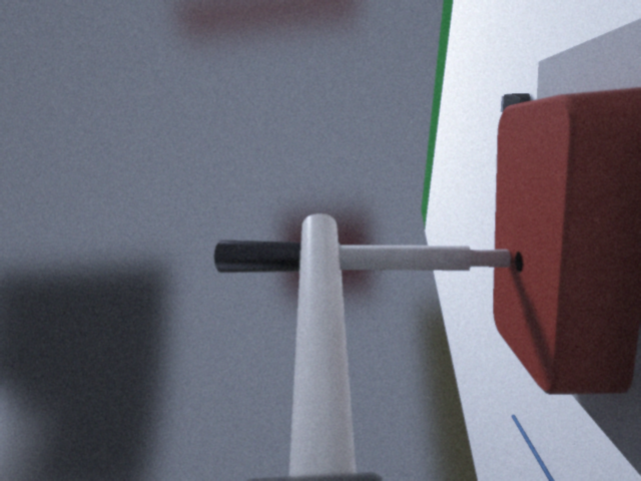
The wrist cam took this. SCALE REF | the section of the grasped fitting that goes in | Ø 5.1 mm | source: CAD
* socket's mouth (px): (519, 262)
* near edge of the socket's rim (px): (523, 261)
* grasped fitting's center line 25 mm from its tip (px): (417, 257)
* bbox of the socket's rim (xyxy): [514, 251, 523, 272]
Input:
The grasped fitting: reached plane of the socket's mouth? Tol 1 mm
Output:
yes
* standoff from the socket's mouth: 0.5 mm
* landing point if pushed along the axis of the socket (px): (509, 258)
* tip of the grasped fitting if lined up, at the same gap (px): (517, 262)
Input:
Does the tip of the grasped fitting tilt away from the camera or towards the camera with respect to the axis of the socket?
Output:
towards
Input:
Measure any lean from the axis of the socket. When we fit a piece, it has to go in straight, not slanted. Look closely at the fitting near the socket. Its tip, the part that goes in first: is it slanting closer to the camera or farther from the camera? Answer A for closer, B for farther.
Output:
A
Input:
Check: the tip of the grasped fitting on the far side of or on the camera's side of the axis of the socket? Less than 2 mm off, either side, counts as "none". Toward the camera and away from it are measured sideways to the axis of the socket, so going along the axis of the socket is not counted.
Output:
far side
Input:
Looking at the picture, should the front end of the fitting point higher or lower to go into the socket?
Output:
higher
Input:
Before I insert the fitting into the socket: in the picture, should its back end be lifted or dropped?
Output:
Dropped
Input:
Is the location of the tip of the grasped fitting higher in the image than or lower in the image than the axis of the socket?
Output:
higher
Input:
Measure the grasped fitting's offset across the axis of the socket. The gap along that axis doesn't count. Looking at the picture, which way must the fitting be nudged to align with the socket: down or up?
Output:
Down
